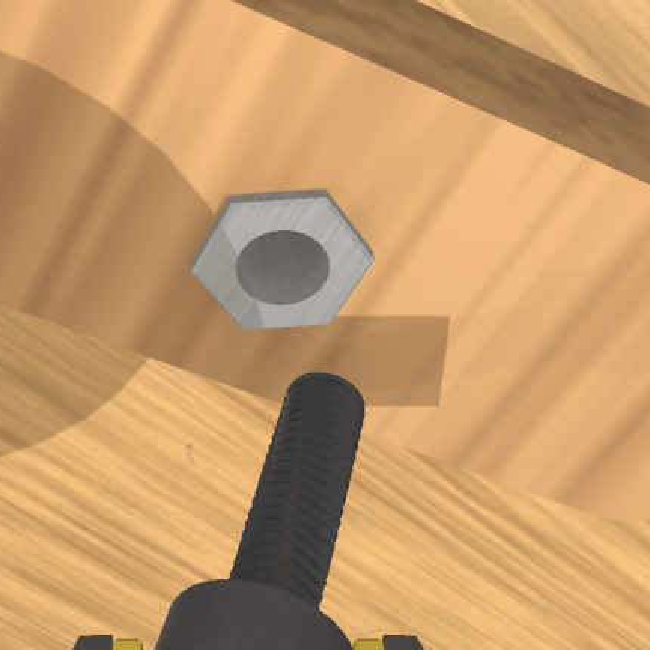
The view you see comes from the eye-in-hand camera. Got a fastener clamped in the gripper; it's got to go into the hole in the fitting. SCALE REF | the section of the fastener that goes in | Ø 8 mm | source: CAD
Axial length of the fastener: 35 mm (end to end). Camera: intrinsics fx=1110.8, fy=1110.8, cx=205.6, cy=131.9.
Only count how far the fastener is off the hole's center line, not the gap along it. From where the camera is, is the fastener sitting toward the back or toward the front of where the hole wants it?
back

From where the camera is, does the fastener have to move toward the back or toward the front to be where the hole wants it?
front

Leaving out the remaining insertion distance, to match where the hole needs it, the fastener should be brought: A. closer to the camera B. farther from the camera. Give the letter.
A

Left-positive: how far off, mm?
-3 mm

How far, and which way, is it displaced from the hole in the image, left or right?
3 mm right

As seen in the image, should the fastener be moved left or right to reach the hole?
Left

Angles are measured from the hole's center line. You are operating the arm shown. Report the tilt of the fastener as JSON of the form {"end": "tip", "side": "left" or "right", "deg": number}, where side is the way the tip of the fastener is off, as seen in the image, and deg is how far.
{"end": "tip", "side": "right", "deg": 16}

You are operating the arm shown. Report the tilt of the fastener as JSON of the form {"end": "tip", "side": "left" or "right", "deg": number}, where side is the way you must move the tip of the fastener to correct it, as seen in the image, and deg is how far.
{"end": "tip", "side": "left", "deg": 16}
